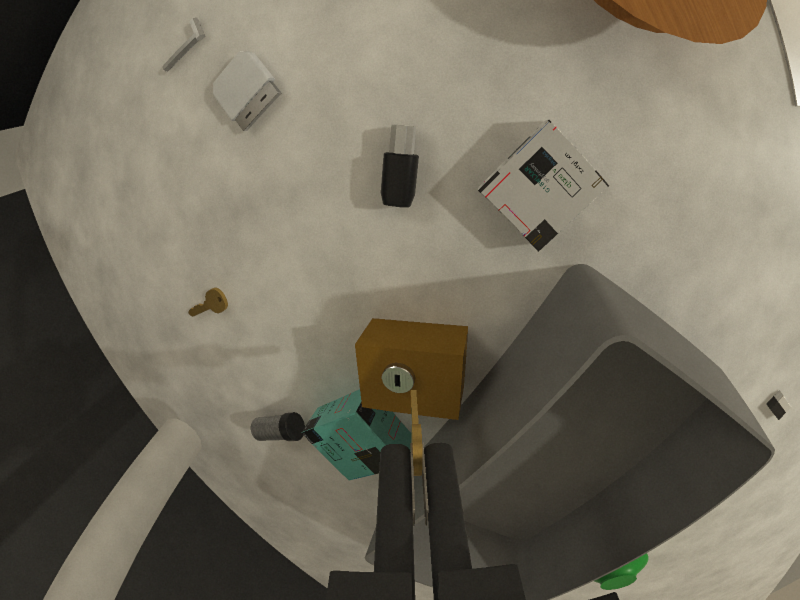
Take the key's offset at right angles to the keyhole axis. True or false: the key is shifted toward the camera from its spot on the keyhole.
True
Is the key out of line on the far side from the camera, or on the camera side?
On the camera side, 16.0 mm.
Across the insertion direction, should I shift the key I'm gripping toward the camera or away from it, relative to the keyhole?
I should shift it away from the camera.
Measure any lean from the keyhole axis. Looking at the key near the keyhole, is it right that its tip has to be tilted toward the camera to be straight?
Yes
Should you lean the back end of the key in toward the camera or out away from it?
away
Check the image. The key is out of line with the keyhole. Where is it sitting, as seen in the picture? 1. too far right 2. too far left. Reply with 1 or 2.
1
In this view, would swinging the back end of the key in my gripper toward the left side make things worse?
No
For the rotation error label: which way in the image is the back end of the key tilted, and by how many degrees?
Right, 12°
